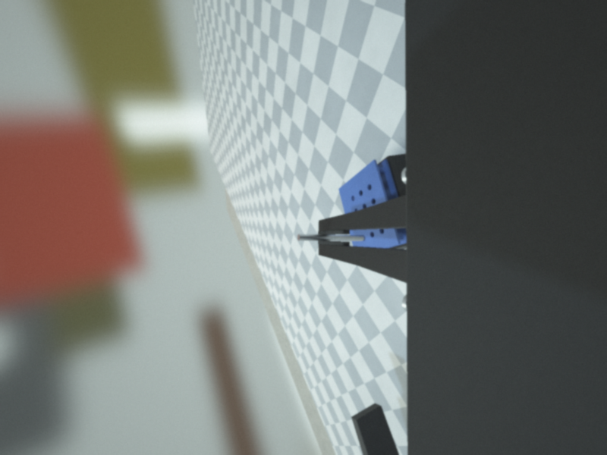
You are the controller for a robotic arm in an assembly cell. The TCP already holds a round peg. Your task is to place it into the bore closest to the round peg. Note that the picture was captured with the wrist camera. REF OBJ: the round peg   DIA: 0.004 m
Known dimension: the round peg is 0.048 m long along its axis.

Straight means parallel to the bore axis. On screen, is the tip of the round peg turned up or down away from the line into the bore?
down
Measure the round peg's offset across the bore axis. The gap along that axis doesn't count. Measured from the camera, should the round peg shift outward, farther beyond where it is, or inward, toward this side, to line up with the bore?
Inward
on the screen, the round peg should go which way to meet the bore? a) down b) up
b
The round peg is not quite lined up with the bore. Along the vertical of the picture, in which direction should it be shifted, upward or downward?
Upward
